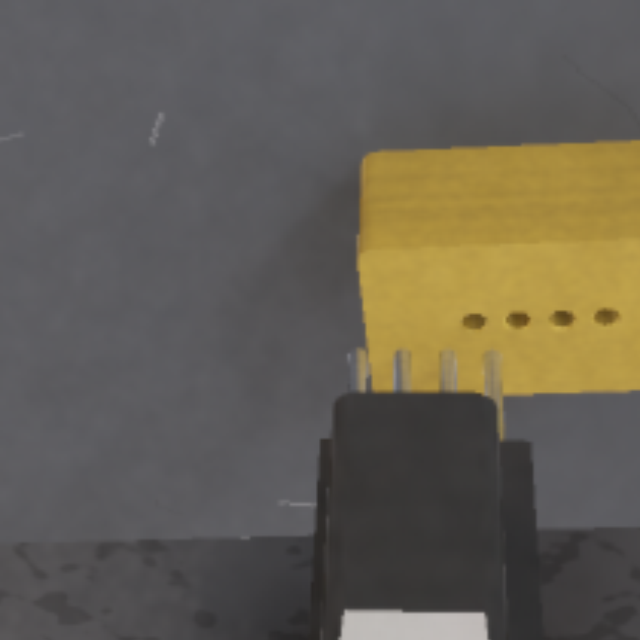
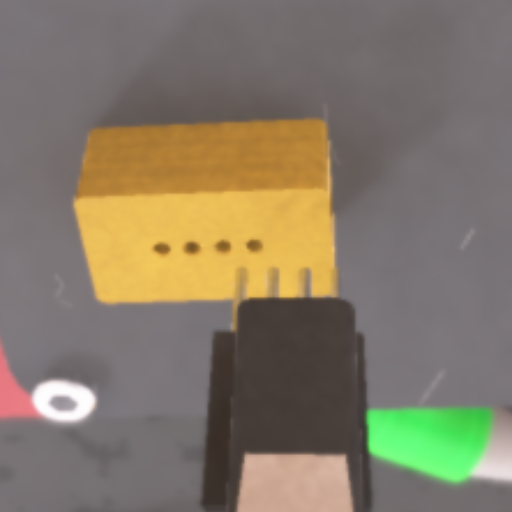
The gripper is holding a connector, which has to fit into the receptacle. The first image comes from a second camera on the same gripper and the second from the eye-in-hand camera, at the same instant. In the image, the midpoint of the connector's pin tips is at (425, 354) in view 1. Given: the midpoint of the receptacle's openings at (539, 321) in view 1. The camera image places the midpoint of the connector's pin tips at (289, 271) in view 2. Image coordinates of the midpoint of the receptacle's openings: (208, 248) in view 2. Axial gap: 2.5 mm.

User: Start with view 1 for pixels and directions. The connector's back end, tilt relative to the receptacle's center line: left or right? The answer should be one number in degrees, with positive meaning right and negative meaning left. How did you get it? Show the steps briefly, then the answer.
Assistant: Tip at (425, 354)
10 mm back along its center line: (425, 501)
If it were straight, that would be at (425, 501)
The difference has a component of 0.0 px left
At about 19.11 px/mm, that's 0.0 / 19.11 = 0.0 mm
Its back end leans asin(0.0 / 10) = 0° that way
Answer: 0

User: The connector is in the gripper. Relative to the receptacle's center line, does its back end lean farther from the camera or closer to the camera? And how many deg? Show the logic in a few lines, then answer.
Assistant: If it were straight, the connector would be seen about 49° from end-on
It's seen about 49° from end-on
Its back end leans 49 - 49 = 0°
Answer: 0°

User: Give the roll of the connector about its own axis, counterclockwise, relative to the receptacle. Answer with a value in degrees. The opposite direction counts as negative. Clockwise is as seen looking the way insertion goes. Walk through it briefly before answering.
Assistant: Across its tip, its midline runs from (350, 354) to (499, 355)
Matched to the receptacle, that would run from (350, 357) to (499, 352)
So it's rolled about 4° clockwise
Answer: -4

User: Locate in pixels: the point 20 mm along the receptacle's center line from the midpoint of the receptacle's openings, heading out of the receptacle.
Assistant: (563, 630)

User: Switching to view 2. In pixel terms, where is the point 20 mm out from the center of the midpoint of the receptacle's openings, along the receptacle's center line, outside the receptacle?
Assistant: (190, 467)

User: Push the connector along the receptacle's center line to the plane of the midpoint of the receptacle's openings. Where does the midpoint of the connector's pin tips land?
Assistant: (289, 247)

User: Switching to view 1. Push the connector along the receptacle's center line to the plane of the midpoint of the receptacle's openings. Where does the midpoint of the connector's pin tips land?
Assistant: (425, 321)

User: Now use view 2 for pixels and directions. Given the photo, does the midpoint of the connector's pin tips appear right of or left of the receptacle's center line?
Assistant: right
